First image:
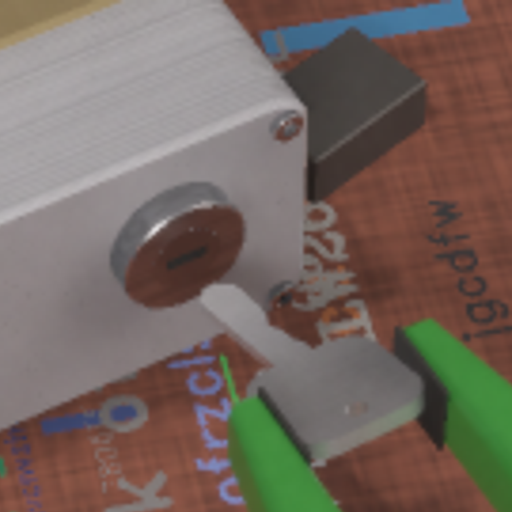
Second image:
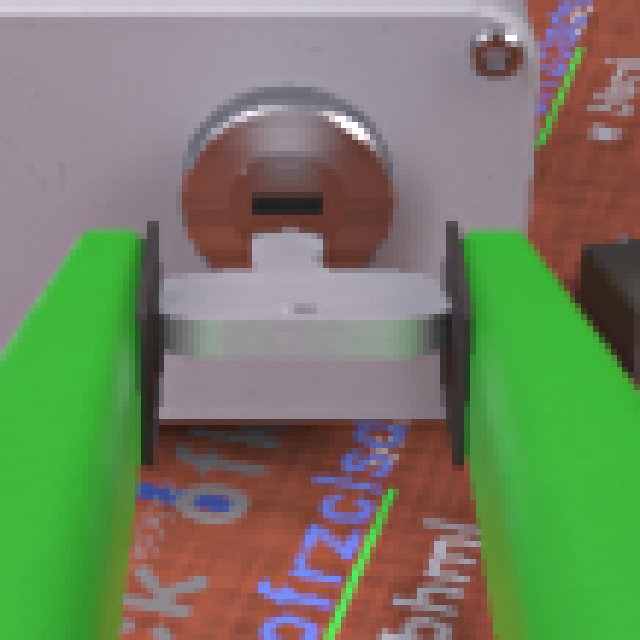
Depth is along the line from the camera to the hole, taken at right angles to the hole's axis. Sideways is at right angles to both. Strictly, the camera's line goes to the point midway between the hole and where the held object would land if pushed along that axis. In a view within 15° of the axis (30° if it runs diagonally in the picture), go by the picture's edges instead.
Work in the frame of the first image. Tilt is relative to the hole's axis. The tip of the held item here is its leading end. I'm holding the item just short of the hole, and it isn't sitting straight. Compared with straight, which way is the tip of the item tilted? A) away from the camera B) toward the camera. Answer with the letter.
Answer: A

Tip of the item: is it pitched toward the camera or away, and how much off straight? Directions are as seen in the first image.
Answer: Away, 18°

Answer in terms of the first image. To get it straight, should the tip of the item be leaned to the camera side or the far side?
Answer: Lean it 18° to the camera side.

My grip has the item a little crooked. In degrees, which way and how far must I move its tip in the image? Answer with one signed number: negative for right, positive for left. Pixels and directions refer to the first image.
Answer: -9°

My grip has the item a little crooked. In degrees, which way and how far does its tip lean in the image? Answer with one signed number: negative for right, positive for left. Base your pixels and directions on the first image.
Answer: 9°
